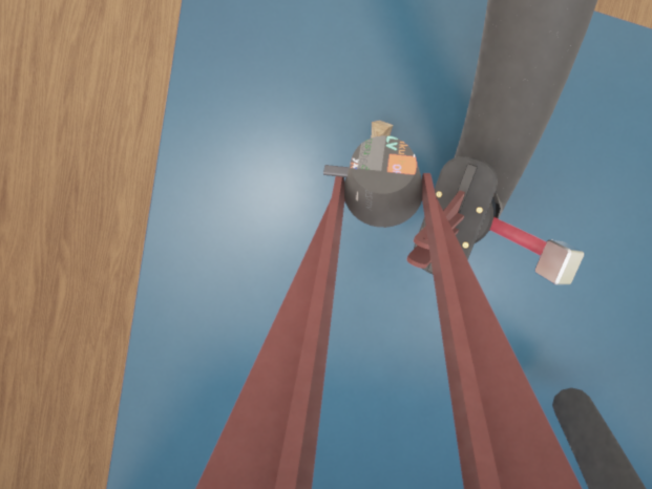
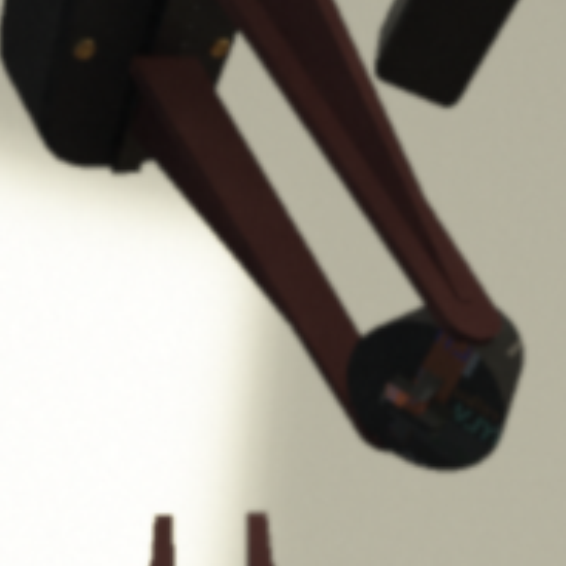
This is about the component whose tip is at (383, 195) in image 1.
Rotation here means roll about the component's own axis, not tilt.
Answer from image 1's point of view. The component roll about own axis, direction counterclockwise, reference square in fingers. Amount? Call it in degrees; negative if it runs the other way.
-8

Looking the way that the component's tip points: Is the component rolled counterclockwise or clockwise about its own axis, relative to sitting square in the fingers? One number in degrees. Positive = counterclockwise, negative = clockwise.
-8

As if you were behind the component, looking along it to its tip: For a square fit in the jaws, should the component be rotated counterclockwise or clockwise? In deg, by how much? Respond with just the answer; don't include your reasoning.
counterclockwise, 8°

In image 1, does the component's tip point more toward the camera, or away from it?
away

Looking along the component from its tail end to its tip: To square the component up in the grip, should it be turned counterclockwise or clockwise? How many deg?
counterclockwise, 8°
